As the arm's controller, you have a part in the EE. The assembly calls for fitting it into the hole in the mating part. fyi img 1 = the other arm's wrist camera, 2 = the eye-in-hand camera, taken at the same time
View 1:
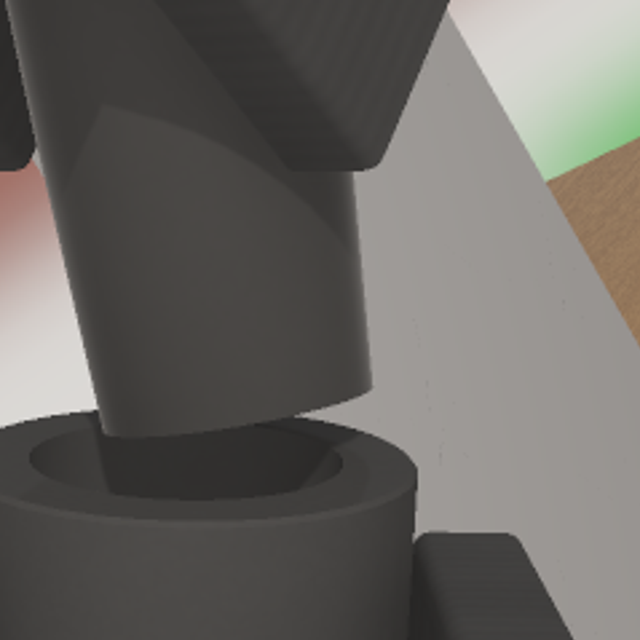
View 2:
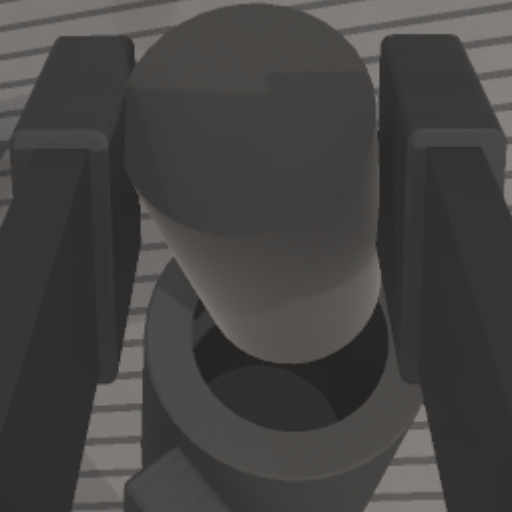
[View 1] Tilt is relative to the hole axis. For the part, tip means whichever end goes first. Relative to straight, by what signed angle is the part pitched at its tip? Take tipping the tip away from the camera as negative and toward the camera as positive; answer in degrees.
+6°

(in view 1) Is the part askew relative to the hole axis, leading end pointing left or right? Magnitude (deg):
Right, 11°

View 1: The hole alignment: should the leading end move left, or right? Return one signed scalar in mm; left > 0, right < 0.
3.9

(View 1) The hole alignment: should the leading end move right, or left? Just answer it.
Left

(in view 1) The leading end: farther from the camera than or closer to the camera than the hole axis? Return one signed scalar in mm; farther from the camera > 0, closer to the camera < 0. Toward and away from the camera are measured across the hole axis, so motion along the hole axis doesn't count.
4.8
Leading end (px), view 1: [237, 407]
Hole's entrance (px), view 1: [186, 457]
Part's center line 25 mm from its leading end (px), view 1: [184, 81]
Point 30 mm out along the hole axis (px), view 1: [193, 49]
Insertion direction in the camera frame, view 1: [-0.02, 0.93, 0.36]
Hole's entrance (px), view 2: [290, 335]
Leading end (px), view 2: [292, 279]
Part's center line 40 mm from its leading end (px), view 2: [249, 131]
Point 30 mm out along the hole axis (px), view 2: [319, 228]
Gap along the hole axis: 2.9 mm
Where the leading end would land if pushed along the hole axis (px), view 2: [290, 288]
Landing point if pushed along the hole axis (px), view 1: [236, 443]

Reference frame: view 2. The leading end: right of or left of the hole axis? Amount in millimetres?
Left, 1.5 mm

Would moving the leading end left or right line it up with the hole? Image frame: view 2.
Right
